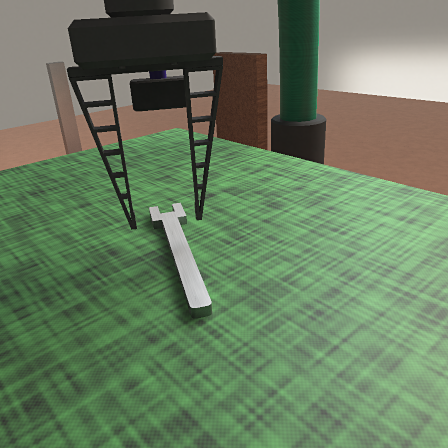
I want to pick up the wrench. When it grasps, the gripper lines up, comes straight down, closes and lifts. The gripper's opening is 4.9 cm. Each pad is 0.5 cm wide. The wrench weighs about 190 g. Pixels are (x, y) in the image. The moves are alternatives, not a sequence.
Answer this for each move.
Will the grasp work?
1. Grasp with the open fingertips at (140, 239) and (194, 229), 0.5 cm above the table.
Yes.
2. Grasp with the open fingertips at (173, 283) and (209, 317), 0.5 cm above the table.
No.
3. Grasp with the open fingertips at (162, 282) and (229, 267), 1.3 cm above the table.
No.
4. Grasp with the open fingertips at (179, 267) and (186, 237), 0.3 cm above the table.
No.
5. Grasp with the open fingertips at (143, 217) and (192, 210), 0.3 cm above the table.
Yes.
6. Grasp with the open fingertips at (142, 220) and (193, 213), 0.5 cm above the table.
Yes.
